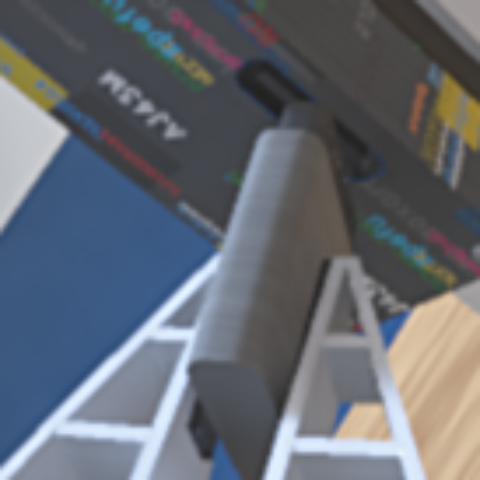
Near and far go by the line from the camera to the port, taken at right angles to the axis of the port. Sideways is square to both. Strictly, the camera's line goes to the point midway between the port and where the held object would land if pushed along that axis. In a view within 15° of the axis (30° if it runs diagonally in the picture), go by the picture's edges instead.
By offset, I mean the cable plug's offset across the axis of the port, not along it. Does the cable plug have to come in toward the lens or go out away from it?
in
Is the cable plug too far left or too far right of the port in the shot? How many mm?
Right, 4 mm
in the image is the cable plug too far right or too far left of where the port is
too far right
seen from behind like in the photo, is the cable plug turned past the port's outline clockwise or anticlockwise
clockwise
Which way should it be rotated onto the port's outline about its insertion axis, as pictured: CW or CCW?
CCW
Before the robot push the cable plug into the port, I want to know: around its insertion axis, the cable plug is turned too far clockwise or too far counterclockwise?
Too far clockwise
